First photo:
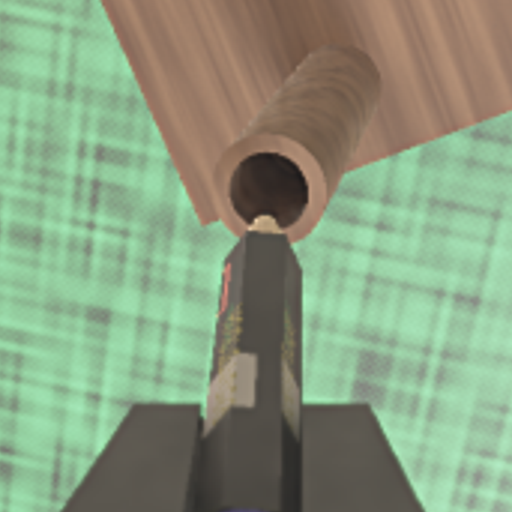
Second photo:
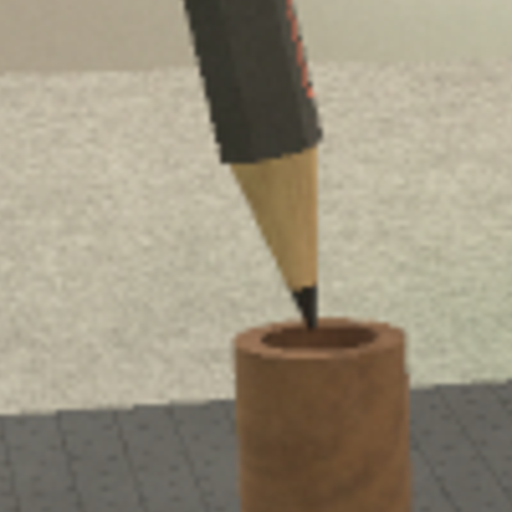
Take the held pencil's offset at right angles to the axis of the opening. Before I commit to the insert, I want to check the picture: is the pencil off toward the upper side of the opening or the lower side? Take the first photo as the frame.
It's off toward the lower side in the picture.
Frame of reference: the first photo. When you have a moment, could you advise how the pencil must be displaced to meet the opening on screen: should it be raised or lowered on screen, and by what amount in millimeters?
Raised, 3.0 mm
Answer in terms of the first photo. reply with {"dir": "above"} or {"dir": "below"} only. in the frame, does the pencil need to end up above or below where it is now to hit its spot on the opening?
{"dir": "above"}
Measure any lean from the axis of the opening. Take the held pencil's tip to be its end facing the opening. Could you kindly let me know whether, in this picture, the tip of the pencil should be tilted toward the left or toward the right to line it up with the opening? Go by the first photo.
The tip should be tilted toward the right.
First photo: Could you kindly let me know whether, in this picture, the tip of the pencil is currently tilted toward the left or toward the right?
The tip is tilted toward the left.
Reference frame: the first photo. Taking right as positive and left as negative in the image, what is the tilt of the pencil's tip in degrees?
-9°
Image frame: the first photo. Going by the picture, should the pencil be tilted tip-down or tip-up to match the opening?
tip-down
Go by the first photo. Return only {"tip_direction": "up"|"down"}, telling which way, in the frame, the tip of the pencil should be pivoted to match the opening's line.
{"tip_direction": "down"}
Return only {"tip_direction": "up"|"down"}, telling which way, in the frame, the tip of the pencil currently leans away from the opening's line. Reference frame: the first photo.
{"tip_direction": "up"}
